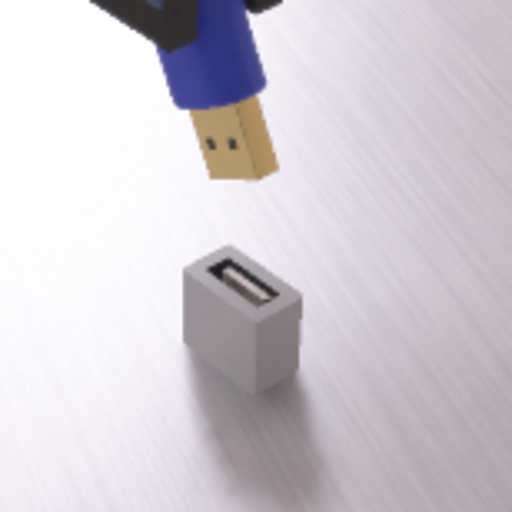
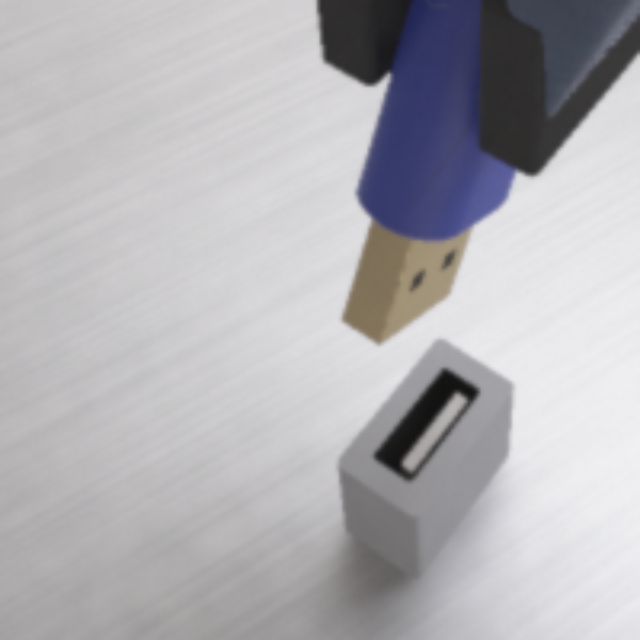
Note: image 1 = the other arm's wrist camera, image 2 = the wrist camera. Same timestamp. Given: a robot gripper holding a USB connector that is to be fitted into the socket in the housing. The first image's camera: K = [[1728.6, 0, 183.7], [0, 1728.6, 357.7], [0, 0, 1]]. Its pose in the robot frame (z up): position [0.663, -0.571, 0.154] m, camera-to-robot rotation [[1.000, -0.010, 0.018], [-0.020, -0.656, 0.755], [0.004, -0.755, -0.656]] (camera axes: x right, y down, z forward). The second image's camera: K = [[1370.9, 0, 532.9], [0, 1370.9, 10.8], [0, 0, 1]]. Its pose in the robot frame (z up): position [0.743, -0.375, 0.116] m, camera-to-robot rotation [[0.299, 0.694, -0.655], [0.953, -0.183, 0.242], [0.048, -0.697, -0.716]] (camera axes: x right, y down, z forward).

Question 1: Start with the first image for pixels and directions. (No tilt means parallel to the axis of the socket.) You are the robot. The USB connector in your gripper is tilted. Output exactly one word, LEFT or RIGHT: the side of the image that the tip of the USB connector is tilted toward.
RIGHT
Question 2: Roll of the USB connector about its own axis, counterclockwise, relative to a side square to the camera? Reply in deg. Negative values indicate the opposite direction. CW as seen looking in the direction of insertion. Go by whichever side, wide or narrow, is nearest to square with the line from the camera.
+34.9
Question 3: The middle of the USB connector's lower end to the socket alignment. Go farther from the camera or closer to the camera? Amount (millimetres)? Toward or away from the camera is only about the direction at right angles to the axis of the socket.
farther, 2.7 mm
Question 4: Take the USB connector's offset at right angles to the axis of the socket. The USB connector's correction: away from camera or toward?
Away from the camera.
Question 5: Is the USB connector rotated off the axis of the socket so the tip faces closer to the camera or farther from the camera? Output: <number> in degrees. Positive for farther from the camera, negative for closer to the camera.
-20.8
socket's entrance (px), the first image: (242, 281)
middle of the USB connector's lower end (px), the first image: (244, 175)
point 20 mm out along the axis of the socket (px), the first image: (246, 177)
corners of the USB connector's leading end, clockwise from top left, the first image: (209, 180), (231, 169), (281, 169), (258, 181)
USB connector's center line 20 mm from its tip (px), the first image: (204, 45)
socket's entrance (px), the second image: (428, 423)
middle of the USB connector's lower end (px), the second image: (396, 308)
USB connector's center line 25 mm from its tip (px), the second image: (473, 69)
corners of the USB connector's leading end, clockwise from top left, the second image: (338, 322), (412, 273), (450, 296), (379, 348)
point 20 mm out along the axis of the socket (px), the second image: (426, 319)
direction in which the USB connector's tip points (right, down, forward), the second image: [-0.30, 0.89, 0.36]
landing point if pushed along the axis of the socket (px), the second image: (401, 426)
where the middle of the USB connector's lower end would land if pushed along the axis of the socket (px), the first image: (240, 292)
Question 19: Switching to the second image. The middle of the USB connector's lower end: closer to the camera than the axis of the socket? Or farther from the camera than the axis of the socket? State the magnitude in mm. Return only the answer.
closer, 0.2 mm
